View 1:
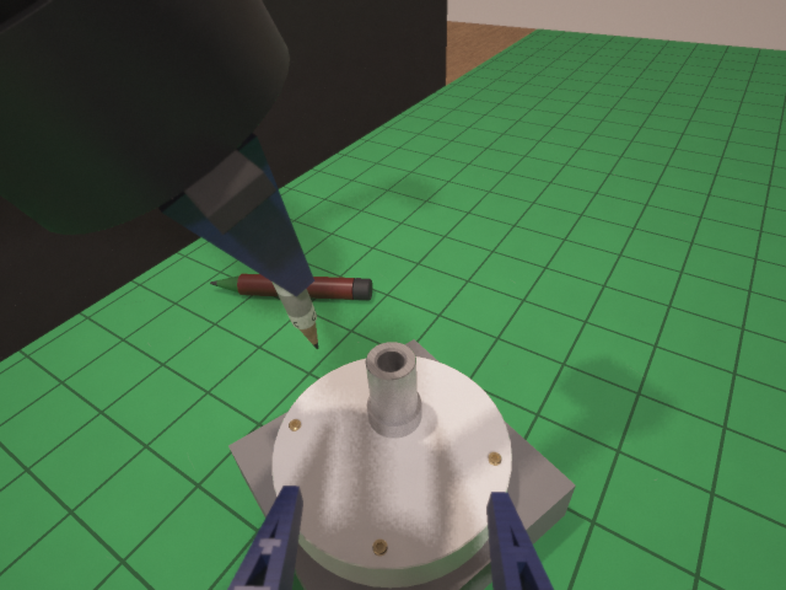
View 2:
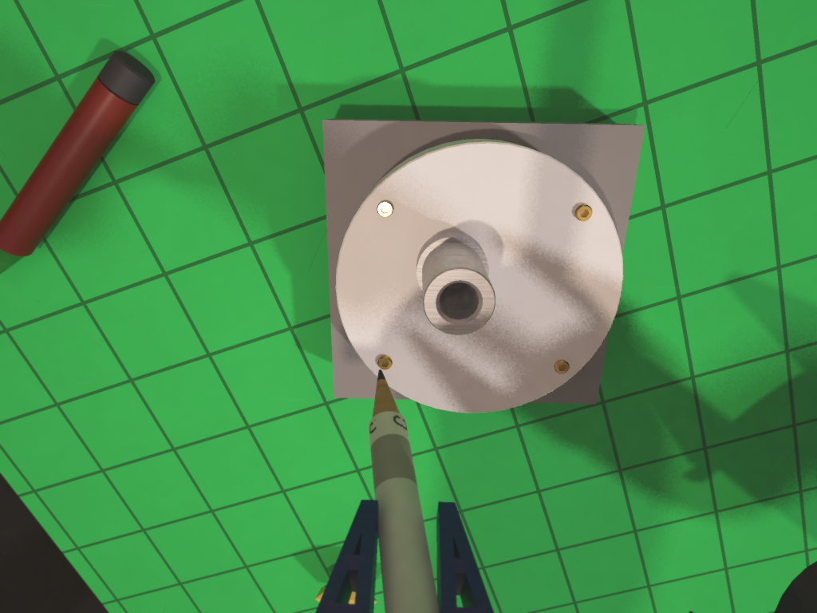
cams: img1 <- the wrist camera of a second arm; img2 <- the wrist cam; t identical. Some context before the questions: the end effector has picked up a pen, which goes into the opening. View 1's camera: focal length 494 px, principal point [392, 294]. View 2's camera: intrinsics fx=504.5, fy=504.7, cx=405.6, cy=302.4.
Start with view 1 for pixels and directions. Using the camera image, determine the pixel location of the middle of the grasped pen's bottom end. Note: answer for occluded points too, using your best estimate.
[317, 348]
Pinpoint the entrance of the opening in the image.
[390, 359]
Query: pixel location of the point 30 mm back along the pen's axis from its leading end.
[301, 311]
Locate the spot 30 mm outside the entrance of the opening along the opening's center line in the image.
[386, 310]
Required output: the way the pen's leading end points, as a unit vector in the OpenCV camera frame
[0.10, 0.59, 0.80]
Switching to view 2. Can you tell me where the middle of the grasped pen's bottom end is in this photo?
[380, 370]
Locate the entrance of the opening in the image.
[459, 302]
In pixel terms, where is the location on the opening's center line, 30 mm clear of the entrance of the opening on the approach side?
[468, 344]
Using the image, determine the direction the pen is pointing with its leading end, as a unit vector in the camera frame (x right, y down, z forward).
[-0.13, -0.52, 0.85]
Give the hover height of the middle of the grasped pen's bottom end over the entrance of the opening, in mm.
2.6 mm
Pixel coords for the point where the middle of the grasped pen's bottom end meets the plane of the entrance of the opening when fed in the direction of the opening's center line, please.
[380, 366]
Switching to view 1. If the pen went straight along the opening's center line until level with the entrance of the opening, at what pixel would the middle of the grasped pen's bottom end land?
[318, 352]
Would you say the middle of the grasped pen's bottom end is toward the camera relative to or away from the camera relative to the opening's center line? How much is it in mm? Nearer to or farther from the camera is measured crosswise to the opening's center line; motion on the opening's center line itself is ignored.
Away, 11.5 mm
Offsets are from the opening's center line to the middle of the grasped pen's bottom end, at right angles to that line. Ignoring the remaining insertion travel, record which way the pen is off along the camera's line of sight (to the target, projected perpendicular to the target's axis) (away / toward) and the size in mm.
Away, 11.5 mm
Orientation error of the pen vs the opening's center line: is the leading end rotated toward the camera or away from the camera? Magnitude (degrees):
Away, 12.3°
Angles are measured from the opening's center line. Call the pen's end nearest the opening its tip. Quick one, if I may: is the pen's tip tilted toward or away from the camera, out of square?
Away
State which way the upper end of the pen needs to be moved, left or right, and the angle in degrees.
Right, 5.1 degrees
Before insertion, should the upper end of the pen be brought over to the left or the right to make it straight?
right
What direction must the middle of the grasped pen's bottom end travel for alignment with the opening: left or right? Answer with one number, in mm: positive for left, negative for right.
-31.8
